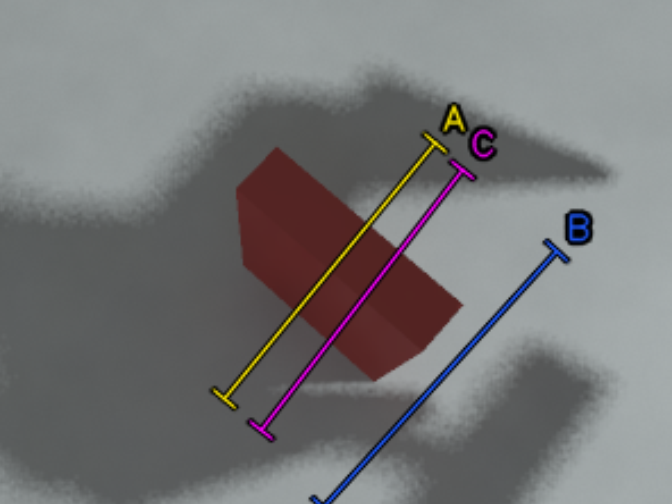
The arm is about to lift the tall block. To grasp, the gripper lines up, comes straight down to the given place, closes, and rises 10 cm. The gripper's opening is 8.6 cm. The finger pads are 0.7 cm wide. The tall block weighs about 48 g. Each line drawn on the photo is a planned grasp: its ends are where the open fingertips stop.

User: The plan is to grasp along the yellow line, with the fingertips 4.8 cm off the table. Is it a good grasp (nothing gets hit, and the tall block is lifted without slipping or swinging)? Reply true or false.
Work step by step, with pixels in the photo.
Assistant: Open fingertips: [224, 398] and [435, 142]
Way in: clear.
The fingers overlap it by 2.3 cm from their tips.
Width at the pads: 1.4 cm
Once gripped, the pads press on it head-on.
Weight: about 48 g
Center of mass: [332, 281], 0.1 cm horizontally from the middle of where it's gripped
The pads can hold that.
Answer: true
